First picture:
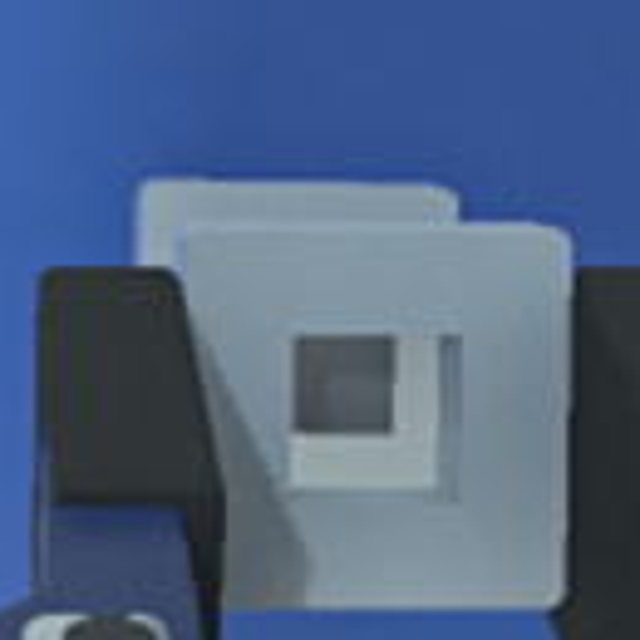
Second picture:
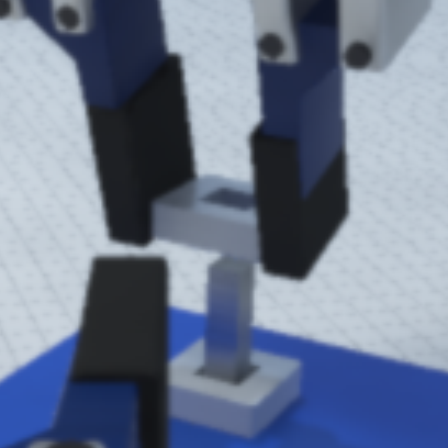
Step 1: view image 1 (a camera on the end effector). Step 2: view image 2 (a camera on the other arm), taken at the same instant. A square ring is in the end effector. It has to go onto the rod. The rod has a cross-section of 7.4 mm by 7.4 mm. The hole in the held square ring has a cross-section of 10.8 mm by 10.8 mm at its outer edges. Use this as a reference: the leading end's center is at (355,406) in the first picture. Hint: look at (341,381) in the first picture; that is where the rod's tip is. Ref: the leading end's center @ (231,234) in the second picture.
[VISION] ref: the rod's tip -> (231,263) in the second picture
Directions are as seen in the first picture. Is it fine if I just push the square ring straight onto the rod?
Yes. It's lined up and straight, so slide it straight on.
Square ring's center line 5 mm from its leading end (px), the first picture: (369,415)
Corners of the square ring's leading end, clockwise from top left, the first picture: (174,223), (541,222), (534,586), (171,588)
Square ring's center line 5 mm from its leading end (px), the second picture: (233,210)
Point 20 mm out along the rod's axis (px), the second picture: (235,169)
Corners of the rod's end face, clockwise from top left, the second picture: (207,265), (223,254), (255,261), (239,273)
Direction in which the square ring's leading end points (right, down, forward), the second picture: [-0.07, 0.93, 0.37]
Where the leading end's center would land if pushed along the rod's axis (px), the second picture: (229,265)
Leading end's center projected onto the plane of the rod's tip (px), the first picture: (341,393)
